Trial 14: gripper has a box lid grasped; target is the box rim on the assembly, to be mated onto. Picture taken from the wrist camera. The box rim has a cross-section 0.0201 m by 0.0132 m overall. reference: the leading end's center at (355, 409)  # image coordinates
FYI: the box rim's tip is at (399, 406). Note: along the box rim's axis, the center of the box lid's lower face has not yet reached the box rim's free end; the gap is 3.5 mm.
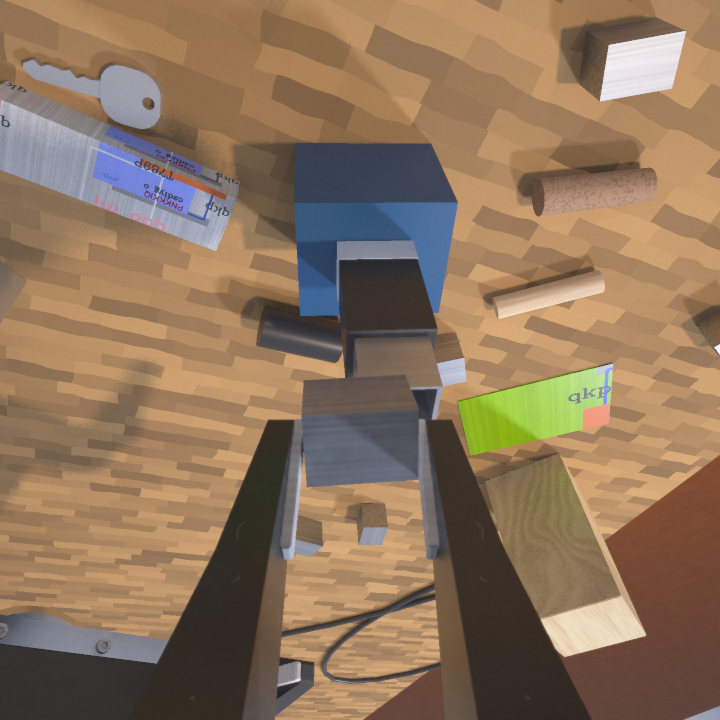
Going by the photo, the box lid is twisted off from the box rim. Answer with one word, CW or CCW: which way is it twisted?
CCW
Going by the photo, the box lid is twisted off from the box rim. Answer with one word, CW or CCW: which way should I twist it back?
CW
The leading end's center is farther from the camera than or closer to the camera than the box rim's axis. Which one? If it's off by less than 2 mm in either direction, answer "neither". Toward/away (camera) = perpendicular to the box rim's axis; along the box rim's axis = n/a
closer
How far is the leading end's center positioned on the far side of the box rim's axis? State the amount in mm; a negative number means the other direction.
-5.1
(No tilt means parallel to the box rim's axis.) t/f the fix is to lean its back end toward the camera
false
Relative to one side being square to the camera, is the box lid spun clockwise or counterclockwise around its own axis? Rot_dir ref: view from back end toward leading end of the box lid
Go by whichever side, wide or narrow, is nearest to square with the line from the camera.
clockwise
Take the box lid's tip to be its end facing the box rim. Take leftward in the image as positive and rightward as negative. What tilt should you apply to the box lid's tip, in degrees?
-2°
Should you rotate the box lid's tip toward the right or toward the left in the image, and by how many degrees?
Toward the right, 2°
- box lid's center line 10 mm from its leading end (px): (358, 429)
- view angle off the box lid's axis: 26 deg
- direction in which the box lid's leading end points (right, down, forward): [-0.07, -0.35, 0.93]
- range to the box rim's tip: 13.3 cm
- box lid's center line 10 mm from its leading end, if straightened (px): (359, 442)
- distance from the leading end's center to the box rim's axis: 11.7 mm
